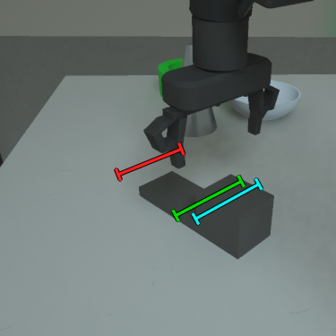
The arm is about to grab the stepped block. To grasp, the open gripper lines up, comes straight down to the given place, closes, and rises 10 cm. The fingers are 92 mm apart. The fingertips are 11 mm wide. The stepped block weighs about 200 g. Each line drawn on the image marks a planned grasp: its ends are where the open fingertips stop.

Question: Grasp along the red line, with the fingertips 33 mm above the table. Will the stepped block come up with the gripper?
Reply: No
